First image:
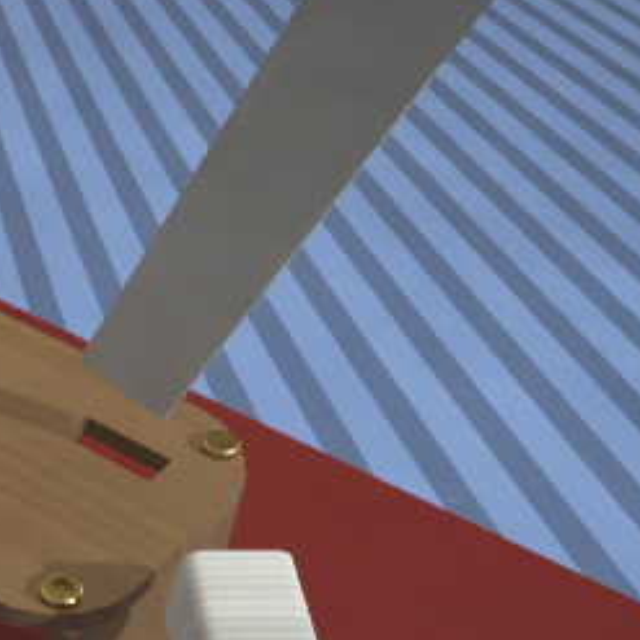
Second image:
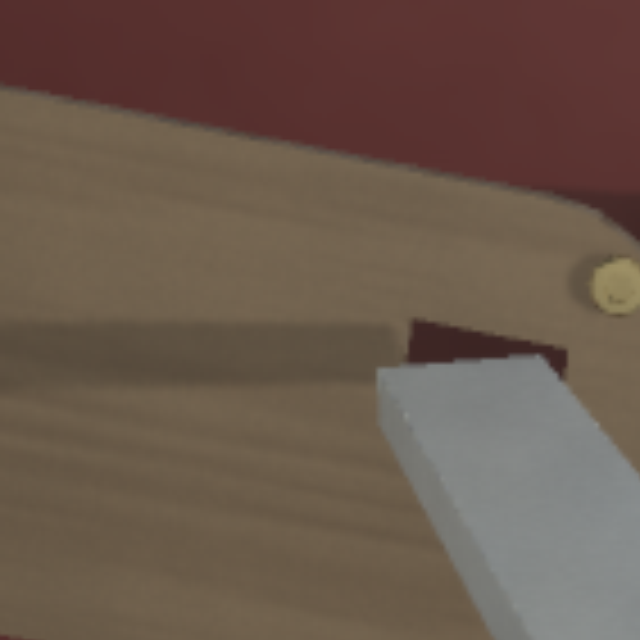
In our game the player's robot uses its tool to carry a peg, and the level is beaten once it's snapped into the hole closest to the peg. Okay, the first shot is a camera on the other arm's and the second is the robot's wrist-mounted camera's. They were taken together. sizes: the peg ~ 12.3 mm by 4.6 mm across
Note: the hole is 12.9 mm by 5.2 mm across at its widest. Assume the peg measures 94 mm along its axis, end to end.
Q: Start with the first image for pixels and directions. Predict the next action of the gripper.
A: Tilt the peg's rear end 18° to the left and 11° away from the viewer, pivoting on its tip. Roll it 11° clockwise, as seen from its rear end. Then guide it straight in.
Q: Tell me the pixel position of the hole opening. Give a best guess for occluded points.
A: [116, 447]
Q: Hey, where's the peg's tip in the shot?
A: [129, 379]
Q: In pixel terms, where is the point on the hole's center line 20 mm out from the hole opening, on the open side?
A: [139, 310]
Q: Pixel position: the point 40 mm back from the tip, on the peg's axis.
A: [318, 107]
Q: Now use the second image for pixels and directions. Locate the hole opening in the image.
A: [483, 365]
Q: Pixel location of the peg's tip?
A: [461, 391]
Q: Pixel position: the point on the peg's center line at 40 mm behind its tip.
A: [594, 589]
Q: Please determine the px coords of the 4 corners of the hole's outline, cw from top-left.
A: [406, 317], [569, 349], [558, 412], [397, 381]
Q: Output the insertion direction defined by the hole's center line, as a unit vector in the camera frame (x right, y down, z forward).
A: [0.02, -0.28, 0.96]
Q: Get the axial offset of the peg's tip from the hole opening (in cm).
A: 1.0 cm
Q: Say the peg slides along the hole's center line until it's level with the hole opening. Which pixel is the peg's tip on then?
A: [483, 362]
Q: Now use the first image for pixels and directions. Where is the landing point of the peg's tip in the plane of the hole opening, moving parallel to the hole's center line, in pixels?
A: [117, 447]
